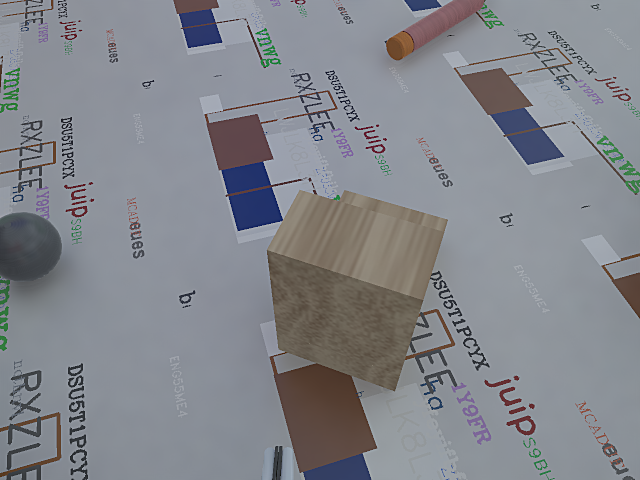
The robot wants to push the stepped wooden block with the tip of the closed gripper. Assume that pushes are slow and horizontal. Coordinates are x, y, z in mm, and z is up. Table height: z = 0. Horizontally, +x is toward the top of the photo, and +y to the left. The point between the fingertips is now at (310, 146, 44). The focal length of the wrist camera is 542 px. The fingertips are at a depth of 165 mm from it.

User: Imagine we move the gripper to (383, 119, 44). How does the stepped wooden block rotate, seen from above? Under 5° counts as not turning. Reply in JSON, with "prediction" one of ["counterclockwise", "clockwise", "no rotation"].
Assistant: {"prediction": "no rotation"}

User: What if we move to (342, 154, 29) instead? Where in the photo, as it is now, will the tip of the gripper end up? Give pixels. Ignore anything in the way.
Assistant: (262, 385)

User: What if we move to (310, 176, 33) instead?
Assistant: (187, 477)
